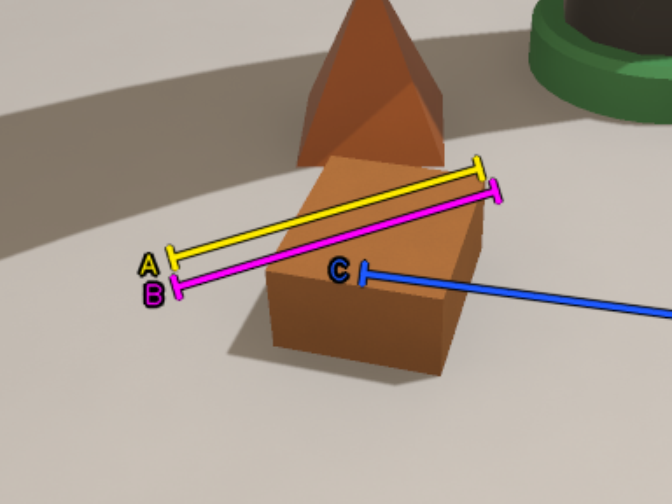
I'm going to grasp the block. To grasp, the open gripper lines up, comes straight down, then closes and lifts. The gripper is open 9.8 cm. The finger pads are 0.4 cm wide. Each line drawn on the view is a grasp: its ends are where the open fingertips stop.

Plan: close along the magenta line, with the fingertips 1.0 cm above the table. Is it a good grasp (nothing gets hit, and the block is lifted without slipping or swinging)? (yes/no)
no
